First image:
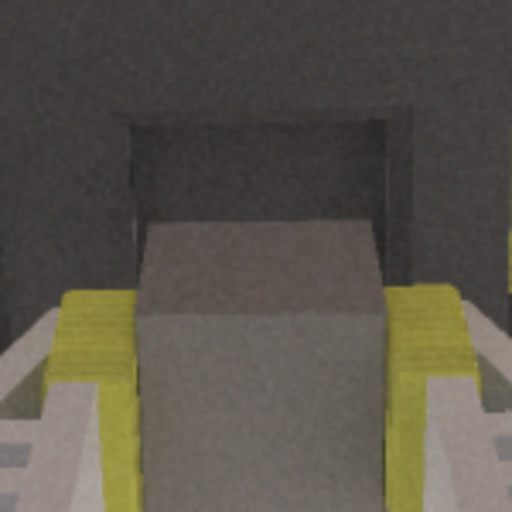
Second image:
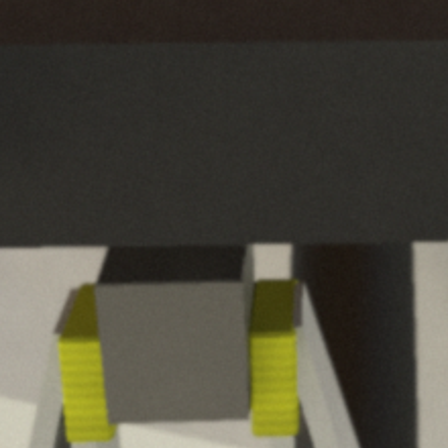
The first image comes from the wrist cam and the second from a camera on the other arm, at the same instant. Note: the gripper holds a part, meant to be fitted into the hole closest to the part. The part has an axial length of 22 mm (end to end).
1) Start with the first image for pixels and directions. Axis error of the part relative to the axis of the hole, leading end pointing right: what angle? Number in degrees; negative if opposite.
+0.1

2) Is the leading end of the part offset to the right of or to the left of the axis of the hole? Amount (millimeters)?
Left, 0.2 mm

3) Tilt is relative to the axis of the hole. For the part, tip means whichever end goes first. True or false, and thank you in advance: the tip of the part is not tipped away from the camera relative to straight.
False

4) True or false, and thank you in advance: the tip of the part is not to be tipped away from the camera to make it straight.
True

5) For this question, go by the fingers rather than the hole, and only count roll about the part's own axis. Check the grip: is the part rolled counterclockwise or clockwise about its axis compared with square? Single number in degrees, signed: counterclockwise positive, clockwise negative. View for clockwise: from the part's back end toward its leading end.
0.0

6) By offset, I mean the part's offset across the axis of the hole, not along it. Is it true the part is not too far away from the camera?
No

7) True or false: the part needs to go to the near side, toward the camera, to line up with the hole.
True

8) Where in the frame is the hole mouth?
(262, 253)

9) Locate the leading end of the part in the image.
(261, 323)

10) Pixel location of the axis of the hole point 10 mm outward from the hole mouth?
(263, 295)

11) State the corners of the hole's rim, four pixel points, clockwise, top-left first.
(125, 133), (391, 126), (391, 365), (140, 373)

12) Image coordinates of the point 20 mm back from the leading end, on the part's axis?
(262, 418)

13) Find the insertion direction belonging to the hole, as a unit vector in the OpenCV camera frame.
[-0.02, -0.42, 0.91]

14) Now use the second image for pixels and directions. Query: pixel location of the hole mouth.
(173, 157)

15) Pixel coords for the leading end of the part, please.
(177, 242)

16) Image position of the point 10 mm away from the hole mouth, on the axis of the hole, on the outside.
(177, 224)

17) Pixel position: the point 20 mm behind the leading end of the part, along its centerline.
(186, 364)

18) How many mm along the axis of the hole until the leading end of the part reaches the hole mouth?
11.7 mm

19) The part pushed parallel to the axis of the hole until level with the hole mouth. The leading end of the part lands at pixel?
(173, 164)

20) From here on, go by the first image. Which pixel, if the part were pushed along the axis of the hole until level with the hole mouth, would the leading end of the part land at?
(260, 272)
